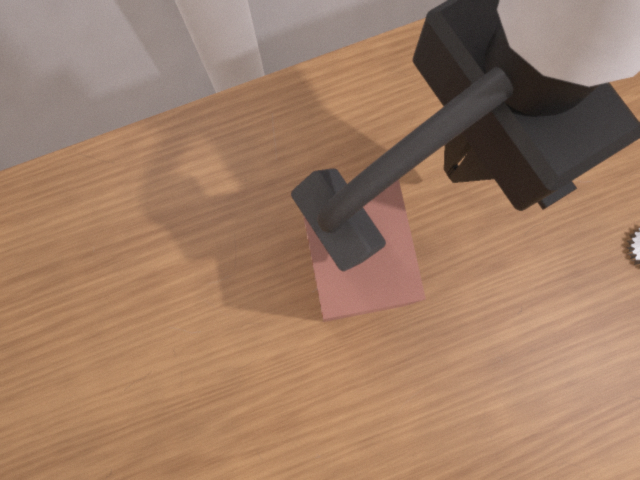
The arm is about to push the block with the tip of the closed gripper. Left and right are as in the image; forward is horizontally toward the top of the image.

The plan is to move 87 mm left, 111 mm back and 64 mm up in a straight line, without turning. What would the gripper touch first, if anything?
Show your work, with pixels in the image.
Path of the gripper's tip: [450, 175] to [336, 324]
Height above the table: 29 mm to 93 mm
After 60 mm, a finger hits the block at [402, 198].
Answer: The block
